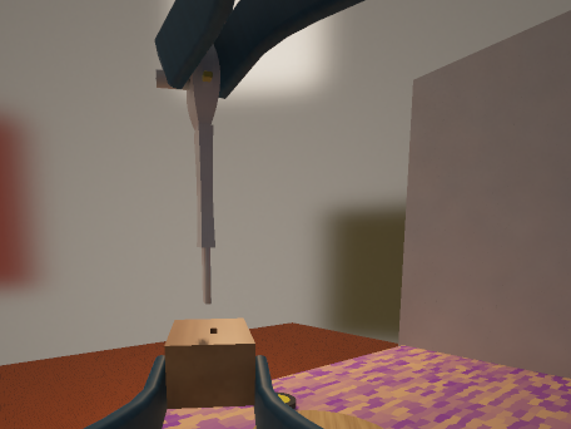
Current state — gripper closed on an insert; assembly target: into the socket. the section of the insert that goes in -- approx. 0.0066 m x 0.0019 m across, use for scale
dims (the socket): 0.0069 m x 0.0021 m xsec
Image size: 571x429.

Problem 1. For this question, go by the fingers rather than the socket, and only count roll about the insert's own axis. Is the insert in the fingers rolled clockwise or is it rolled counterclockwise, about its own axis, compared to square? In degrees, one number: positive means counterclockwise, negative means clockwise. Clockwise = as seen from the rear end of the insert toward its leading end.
-31
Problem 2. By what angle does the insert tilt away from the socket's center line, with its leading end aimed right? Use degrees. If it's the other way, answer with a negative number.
0
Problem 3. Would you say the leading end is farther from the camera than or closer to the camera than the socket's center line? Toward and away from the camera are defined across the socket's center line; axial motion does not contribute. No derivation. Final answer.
Farther
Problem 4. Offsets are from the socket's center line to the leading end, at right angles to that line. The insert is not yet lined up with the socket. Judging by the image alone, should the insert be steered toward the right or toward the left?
Toward the right
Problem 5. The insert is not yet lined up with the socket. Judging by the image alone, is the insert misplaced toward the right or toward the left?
Toward the left
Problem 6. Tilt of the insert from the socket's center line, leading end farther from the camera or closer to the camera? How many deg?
0°
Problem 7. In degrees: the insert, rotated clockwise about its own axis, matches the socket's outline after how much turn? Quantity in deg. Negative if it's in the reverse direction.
9
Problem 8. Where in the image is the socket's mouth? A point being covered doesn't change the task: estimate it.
(213, 330)
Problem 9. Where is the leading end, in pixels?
(207, 302)
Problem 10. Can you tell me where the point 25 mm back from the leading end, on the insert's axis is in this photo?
(205, 218)
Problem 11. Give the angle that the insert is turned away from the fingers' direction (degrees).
68
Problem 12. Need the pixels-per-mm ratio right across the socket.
3.3
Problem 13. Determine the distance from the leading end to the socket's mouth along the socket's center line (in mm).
8
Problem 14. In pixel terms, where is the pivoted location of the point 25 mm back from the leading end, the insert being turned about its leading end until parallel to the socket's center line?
(205, 218)
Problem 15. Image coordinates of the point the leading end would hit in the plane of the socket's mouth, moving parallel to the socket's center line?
(207, 328)
